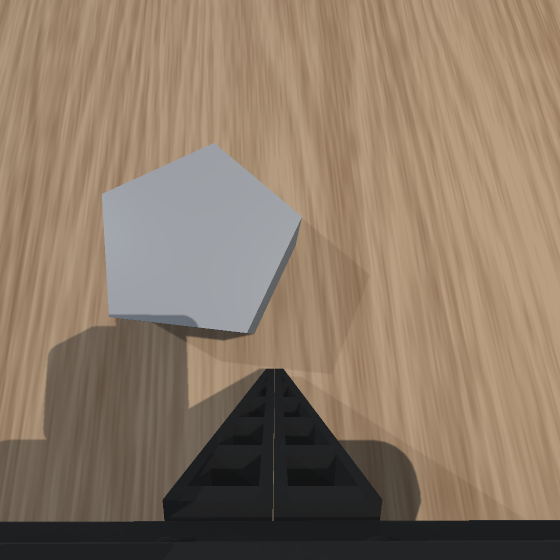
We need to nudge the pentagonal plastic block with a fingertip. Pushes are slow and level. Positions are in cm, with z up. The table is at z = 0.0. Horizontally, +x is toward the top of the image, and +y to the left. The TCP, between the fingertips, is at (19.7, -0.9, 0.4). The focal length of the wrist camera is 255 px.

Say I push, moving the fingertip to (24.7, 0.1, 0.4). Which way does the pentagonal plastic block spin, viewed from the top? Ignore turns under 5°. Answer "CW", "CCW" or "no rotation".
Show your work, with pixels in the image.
The push goes from (274, 384) to (251, 268).
In the image, it goes mostly up.
The center of mass is at (206, 249). Projected to the push's height, it's at (212, 257).
The push's line passes right of the center of mass.
Pushing up, right of the center of mass, turns it counterclockwise.
Answer: CCW

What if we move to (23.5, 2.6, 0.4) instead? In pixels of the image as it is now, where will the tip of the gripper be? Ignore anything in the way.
(195, 293)
